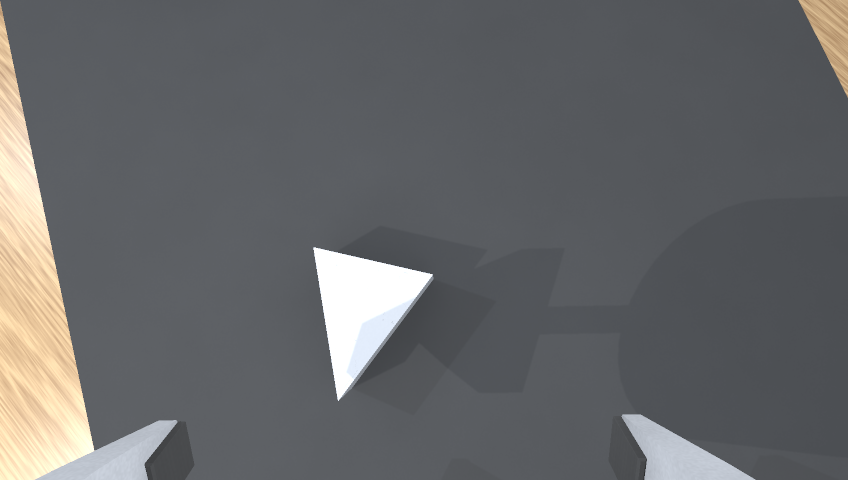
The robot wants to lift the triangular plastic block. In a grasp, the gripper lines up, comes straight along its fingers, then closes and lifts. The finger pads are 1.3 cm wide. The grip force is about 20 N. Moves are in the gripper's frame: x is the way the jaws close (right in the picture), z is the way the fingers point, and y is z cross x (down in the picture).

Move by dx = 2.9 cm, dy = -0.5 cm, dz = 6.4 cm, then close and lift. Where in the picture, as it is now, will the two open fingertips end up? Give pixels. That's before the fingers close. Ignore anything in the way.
(347, 313) and (626, 309)

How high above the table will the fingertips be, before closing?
1.8 cm

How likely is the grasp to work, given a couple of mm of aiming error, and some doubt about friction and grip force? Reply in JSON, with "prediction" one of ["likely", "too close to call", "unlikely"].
{"prediction": "unlikely"}
